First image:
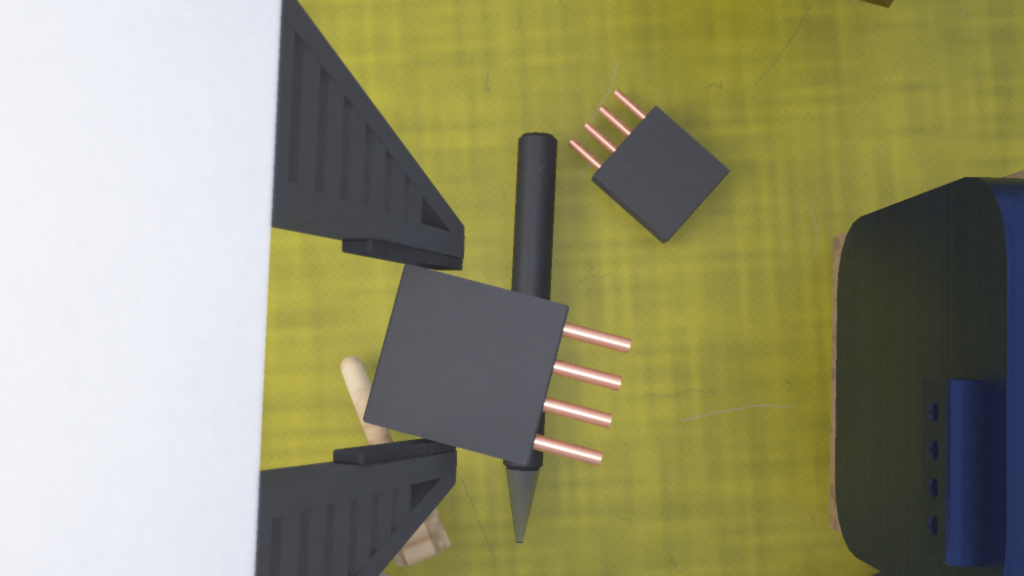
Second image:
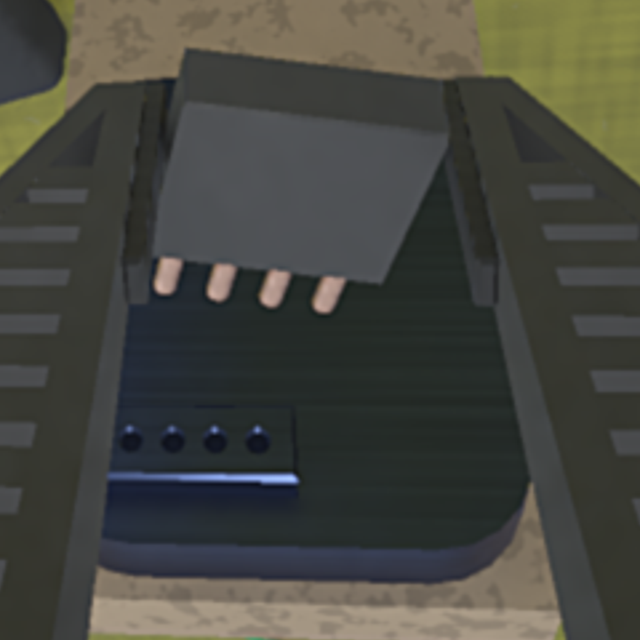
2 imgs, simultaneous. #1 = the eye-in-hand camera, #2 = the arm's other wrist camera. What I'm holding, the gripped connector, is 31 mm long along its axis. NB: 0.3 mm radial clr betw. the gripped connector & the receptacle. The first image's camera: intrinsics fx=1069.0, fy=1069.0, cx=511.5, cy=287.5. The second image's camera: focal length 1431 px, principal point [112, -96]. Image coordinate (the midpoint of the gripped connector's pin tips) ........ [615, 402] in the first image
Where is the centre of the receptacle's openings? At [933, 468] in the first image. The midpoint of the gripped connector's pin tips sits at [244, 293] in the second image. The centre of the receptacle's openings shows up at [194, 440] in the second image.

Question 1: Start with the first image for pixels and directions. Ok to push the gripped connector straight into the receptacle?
Not yet. Tilt the gripped connector's rear end 13° toward the bottom of the picture, pivoting on its leading end. Move the gripped connector 7 mm toward the bottom of the picture and 5 mm to the far side. Then guide it straight in.
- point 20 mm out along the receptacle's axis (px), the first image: [786, 464]
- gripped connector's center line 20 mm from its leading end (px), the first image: [468, 363]
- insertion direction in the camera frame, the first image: [1.00, 0.03, 0.01]
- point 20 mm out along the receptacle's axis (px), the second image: [182, 364]
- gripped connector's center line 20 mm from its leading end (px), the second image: [287, 171]
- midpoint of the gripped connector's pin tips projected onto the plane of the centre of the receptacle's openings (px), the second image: [259, 477]
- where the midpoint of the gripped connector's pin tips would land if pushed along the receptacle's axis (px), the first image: [947, 413]
